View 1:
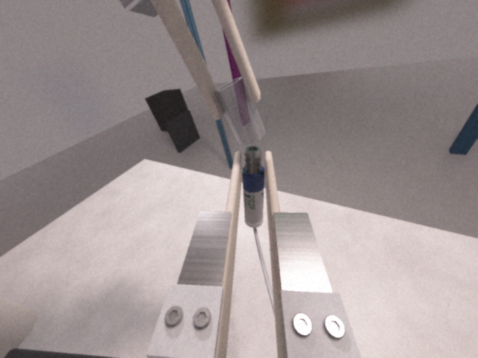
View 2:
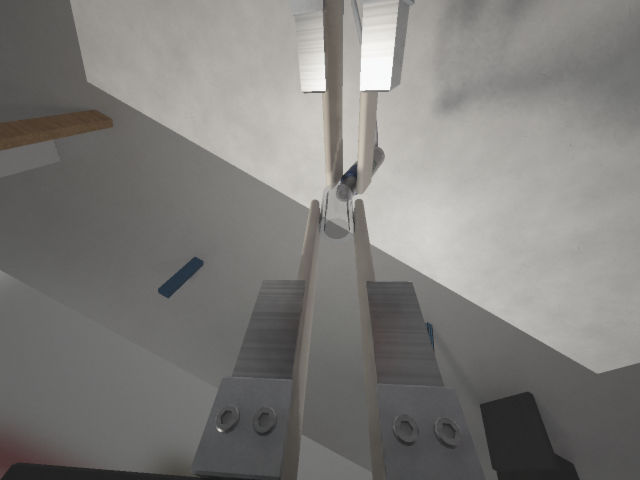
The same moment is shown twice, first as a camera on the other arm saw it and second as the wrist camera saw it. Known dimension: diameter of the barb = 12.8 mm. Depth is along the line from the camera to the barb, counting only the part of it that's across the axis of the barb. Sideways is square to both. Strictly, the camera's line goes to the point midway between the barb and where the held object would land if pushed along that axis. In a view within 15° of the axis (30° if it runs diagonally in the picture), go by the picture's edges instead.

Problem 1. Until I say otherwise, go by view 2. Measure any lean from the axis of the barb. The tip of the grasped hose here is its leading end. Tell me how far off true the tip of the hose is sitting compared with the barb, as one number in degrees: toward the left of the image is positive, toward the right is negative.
18°

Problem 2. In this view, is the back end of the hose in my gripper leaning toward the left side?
No

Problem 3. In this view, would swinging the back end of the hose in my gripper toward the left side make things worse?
No

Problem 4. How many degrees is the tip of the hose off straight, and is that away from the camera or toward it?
12°, away from the camera

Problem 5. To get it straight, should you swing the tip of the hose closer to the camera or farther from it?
closer

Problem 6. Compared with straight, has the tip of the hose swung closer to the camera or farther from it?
farther

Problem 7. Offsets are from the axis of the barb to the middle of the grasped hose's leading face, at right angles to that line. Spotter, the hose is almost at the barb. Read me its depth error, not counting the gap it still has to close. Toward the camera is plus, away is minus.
+3.7 mm

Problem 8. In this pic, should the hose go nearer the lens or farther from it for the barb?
Farther
